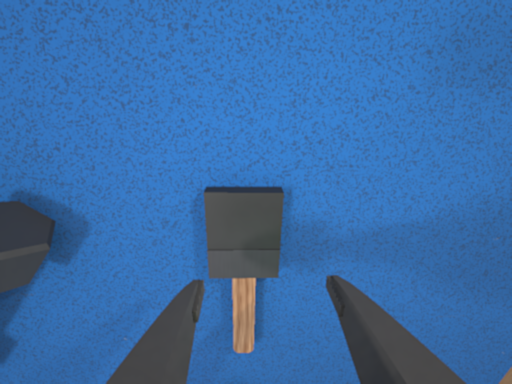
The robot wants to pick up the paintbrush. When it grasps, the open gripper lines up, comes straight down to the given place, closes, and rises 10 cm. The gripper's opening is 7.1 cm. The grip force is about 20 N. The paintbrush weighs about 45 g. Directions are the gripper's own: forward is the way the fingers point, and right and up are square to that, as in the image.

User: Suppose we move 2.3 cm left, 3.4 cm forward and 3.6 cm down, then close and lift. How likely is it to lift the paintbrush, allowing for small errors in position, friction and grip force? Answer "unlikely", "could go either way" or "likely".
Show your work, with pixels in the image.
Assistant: Open fingertips: (185, 289) and (278, 286)
Their height above the table: 1.6 cm
Way in: clear.
Between the pads: nothing. They close 0.4 cm short of it.
Answer: unlikely

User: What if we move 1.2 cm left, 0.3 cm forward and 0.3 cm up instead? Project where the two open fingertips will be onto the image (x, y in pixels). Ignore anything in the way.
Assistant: (184, 277) and (305, 273)

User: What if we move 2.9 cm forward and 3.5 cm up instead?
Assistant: (207, 208) and (317, 206)

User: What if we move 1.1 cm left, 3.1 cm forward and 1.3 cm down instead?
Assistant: (197, 268) and (295, 265)

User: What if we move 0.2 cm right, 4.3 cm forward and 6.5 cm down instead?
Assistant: (220, 307) and (303, 304)

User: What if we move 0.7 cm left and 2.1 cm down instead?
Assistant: (196, 312) and (311, 307)

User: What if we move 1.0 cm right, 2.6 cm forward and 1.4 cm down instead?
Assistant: (225, 272) and (325, 269)

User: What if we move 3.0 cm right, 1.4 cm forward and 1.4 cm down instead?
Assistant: (255, 284) and (361, 280)
